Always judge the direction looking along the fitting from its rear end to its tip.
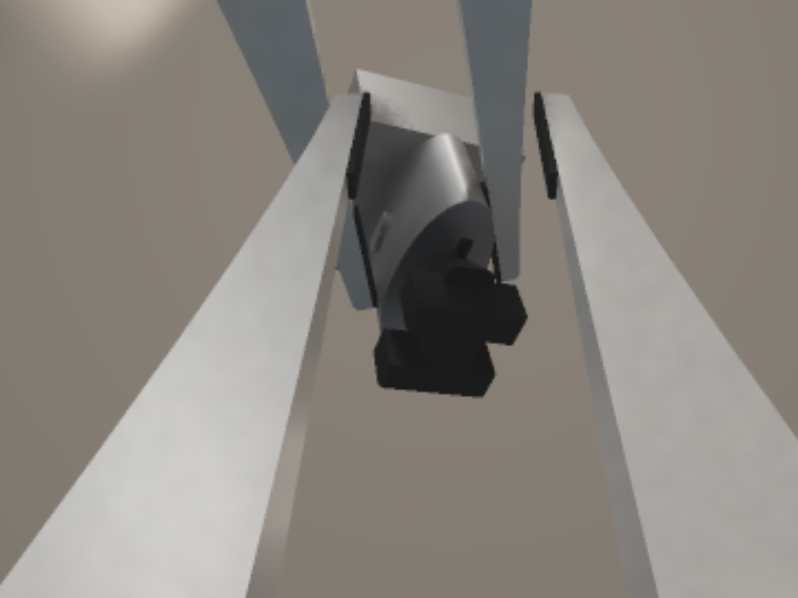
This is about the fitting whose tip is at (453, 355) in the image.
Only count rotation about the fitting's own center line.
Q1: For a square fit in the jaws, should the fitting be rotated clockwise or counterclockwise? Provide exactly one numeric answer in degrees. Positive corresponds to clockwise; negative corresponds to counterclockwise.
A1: 28
